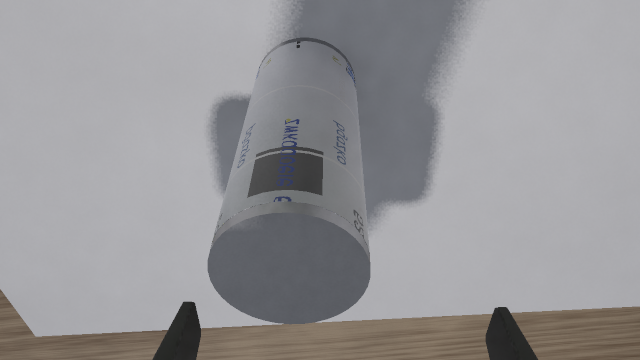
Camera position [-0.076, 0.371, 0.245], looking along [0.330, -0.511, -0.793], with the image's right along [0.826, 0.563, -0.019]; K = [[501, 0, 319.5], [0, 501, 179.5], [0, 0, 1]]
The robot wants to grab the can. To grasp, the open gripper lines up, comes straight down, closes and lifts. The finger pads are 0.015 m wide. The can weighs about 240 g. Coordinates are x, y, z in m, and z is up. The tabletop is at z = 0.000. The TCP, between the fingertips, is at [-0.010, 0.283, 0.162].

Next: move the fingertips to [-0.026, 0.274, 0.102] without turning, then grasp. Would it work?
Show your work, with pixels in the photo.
Open fingertips: [181, 177] and [396, 180]
Their height above the table: 0.102 m
Way in: clear.
The fingers overlap it by 0.032 m from their tips.
Width at the pads: 0.051 m
Once gripped, the pads press on it about 15° from head-on.
Weight: about 240 g
Center of mass: [299, 156], 0.015 m horizontally from the middle of where it's gripped
The pads can hold that.
Answer: Yes.
